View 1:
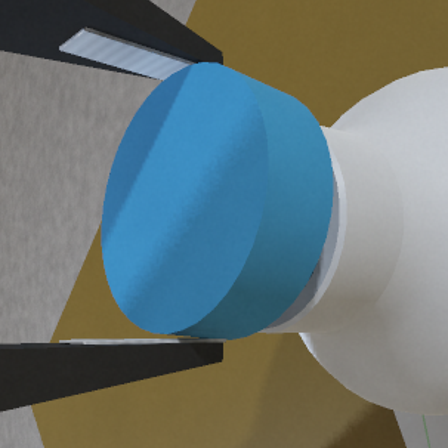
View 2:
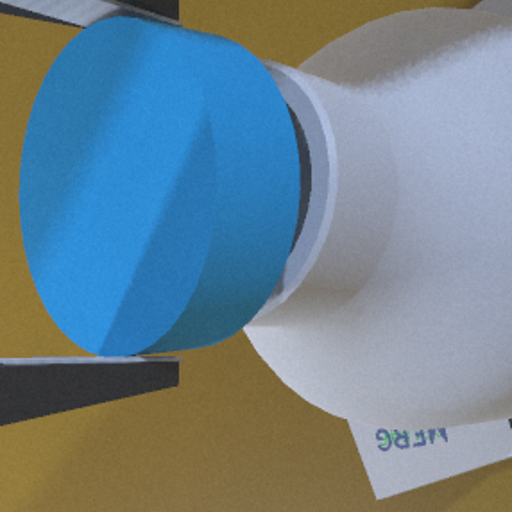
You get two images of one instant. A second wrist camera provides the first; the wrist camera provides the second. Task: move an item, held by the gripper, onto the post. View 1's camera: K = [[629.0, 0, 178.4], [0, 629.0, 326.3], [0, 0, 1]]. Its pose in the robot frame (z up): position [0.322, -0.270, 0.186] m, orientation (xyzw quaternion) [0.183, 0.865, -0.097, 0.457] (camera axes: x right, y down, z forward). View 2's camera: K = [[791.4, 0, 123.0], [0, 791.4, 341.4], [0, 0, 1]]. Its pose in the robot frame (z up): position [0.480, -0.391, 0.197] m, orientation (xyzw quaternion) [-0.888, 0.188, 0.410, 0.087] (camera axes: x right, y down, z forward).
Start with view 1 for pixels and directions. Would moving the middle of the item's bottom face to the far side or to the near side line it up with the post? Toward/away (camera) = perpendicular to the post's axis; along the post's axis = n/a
far side

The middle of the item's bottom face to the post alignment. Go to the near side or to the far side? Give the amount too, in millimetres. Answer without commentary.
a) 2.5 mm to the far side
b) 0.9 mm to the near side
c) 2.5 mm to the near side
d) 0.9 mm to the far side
d

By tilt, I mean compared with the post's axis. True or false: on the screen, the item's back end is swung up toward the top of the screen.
True

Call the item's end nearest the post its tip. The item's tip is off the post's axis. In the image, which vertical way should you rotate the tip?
Up

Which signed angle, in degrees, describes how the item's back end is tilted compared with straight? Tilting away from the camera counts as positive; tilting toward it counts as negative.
-2.4°
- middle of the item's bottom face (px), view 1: (234, 216)
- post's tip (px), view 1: (260, 227)
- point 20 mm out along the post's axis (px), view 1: (183, 217)
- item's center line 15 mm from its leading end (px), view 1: (176, 201)
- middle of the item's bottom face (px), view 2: (182, 196)
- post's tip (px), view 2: (221, 193)
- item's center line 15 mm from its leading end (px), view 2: (108, 193)
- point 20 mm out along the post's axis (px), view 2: (133, 177)
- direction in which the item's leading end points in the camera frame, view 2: [0.80, -0.08, 0.60]
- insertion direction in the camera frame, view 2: [0.76, 0.00, 0.65]
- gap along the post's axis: 8.3 mm
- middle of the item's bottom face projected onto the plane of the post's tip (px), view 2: (216, 201)
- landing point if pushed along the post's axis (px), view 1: (264, 220)

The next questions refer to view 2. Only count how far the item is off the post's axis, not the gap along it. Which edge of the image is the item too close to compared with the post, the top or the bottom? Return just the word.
bottom

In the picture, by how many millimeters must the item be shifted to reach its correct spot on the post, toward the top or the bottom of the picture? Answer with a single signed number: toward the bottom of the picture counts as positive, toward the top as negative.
-1.5 mm
